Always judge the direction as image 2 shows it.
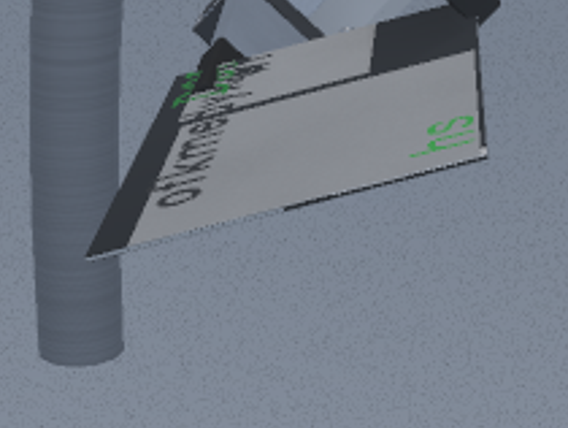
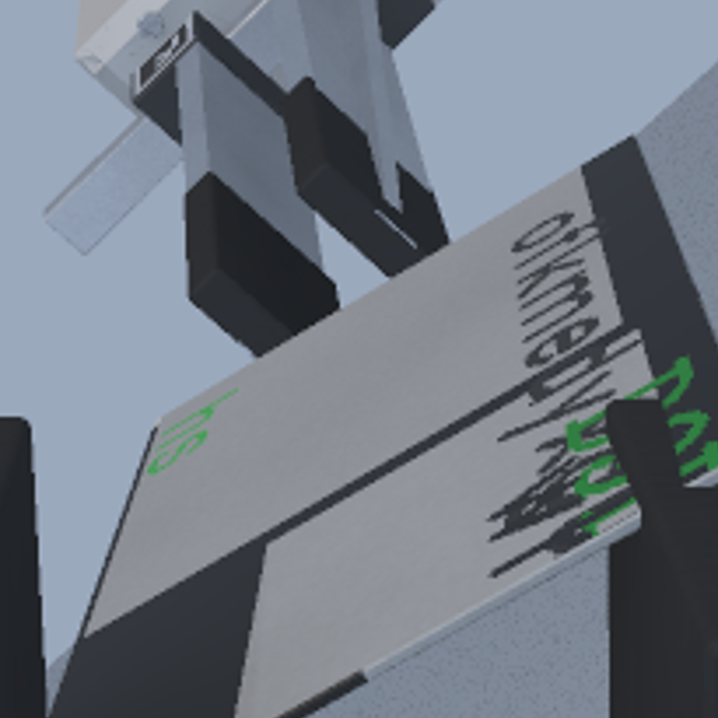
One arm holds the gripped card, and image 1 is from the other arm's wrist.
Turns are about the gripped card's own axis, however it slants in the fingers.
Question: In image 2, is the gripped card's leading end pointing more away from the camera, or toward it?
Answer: away
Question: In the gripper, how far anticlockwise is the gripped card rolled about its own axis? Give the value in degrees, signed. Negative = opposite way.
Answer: 31
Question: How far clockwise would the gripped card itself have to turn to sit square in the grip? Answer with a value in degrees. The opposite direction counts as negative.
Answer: 31
